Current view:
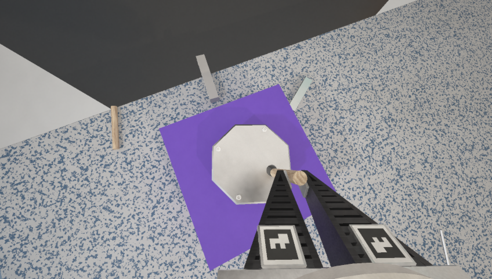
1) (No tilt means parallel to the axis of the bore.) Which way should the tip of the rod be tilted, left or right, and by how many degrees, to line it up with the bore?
Left, 3 degrees
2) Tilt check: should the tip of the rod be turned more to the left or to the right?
left
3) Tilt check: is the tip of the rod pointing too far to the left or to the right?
right
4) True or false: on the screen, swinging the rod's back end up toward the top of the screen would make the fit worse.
False
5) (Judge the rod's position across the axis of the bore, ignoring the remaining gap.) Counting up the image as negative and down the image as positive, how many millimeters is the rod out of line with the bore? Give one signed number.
+2.7 mm
